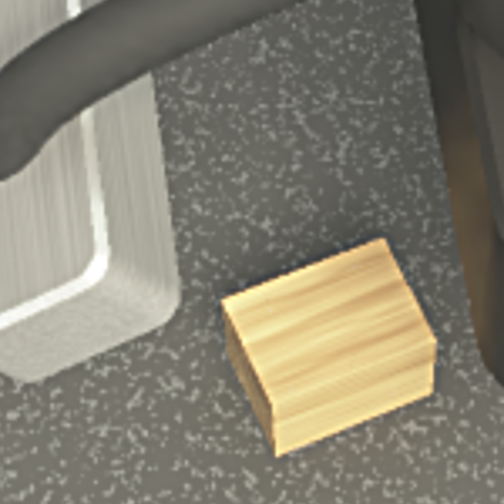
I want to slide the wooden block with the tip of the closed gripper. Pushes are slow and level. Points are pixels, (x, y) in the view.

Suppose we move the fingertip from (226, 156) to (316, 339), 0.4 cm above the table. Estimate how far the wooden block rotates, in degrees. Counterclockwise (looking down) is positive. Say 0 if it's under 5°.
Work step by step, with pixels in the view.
In the view, it goes mostly down.
The center of mass is at (329, 347). Projected to the push's height, it's at (329, 365).
The push's line passes through the center of mass.
Pushing down, through the center of mass, slides it with almost no turn.
Answer: 0
